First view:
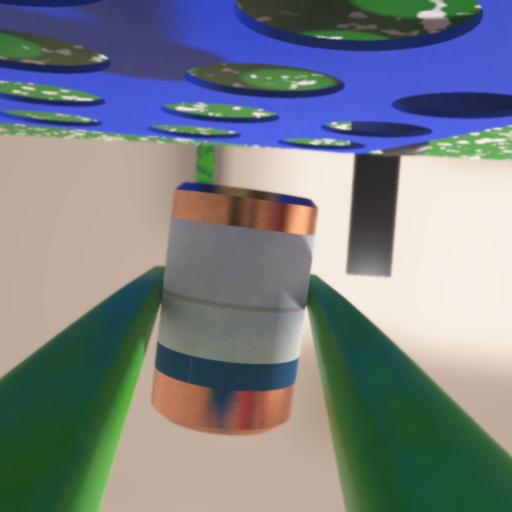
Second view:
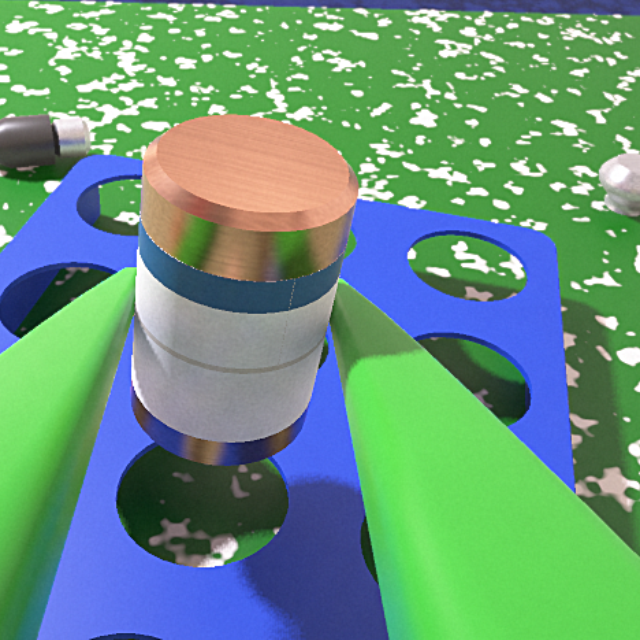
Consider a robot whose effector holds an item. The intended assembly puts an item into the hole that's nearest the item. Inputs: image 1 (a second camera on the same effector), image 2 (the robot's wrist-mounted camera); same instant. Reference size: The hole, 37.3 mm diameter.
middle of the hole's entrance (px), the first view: (264, 82)
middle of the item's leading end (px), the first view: (248, 191)
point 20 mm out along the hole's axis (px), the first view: (259, 170)
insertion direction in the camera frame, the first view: [0.06, -0.99, -0.13]
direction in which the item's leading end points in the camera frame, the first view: [0.13, -0.98, -0.12]
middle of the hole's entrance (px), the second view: (203, 493)
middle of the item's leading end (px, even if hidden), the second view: (219, 404)
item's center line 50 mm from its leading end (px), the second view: (249, 189)
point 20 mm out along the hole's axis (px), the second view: (205, 428)
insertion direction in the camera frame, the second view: [-0.08, 0.78, 0.62]
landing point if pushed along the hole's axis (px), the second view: (215, 486)
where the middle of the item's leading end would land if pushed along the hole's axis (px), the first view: (253, 83)

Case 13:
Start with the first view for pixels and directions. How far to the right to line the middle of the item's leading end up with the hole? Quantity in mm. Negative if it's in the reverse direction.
2.6

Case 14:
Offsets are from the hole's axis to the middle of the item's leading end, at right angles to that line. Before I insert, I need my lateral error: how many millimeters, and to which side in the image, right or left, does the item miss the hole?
2.6 mm, left

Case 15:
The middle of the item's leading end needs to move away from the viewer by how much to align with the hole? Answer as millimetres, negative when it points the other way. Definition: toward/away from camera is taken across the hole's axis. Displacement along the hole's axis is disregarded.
-1.9

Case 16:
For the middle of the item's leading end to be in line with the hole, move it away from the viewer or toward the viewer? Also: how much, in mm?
toward, 1.9 mm

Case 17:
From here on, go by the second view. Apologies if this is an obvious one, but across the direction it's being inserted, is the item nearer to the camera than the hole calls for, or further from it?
further
